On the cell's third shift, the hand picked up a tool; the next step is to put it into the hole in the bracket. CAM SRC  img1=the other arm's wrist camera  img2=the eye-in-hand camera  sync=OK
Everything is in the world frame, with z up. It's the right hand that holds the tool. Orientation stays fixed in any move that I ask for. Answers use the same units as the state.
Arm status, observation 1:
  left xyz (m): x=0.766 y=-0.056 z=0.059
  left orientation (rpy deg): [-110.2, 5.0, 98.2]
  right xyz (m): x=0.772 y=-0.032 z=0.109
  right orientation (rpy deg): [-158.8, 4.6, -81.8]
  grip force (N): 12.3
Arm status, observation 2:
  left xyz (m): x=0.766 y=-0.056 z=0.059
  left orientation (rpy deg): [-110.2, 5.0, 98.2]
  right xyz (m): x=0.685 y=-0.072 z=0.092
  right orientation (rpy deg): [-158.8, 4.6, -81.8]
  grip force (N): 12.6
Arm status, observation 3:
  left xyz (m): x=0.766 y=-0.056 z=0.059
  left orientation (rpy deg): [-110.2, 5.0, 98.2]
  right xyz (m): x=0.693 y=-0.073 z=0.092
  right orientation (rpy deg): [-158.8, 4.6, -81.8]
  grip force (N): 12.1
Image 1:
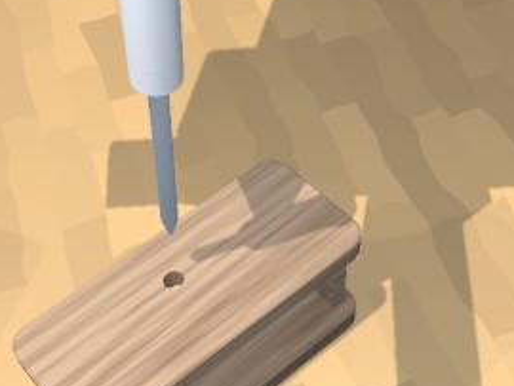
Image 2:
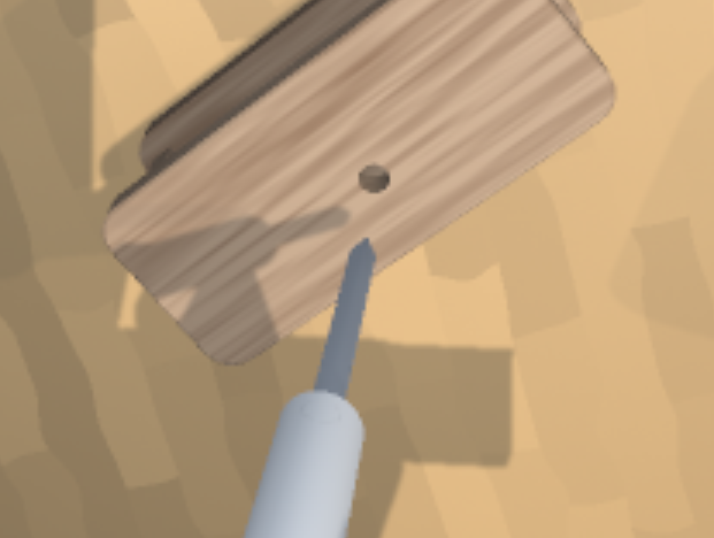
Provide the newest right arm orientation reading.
[-158.8, 4.6, -81.8]
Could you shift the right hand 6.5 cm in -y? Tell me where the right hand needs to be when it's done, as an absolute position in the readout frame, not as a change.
x=0.693 y=-0.138 z=0.092
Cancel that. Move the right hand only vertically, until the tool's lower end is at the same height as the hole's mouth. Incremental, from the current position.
x=0.000 y=0.000 z=-0.009
